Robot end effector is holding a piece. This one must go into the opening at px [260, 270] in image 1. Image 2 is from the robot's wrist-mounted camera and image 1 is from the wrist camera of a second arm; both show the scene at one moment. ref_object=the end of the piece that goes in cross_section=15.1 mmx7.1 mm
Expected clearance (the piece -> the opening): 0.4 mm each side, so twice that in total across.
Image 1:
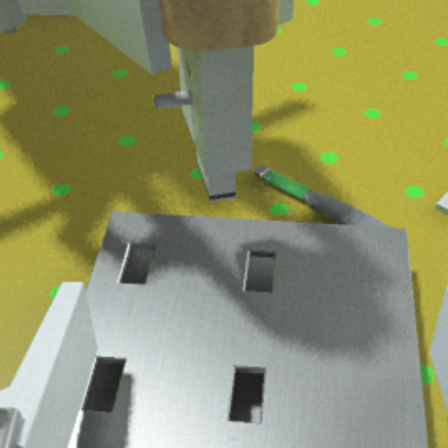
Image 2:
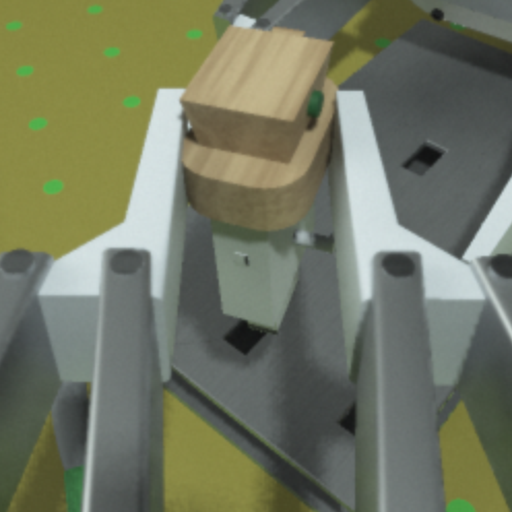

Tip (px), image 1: (216, 183)
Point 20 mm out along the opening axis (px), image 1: (260, 220)
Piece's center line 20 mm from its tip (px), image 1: (214, 117)
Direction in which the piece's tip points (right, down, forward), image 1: [-0.03, 0.64, 0.77]
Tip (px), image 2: (273, 306)
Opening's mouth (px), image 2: (254, 325)
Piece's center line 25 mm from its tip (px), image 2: (269, 234)
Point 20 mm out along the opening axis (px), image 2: (252, 278)
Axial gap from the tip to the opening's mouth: 26 mm
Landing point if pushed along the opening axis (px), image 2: (274, 370)
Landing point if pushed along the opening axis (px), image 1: (220, 251)
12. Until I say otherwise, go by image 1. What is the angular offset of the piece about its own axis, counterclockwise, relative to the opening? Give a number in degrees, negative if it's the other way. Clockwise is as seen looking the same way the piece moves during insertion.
20.4
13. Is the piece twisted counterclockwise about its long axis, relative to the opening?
Yes
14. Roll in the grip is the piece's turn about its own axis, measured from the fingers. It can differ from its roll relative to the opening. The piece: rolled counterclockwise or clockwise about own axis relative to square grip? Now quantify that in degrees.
20.0° clockwise
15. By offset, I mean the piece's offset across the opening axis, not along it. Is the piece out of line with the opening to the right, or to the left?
left
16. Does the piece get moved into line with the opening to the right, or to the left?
right
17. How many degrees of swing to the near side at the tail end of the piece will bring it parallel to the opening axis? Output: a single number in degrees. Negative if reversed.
1.3
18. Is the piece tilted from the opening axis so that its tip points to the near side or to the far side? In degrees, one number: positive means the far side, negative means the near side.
-1.3
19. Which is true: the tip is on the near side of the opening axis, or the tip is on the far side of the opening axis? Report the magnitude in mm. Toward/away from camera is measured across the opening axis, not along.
8 mm to the far side
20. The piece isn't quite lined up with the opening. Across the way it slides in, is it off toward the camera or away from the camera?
away
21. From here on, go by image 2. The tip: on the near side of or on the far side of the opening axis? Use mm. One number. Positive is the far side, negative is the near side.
-14
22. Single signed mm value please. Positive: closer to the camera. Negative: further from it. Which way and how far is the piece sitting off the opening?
14
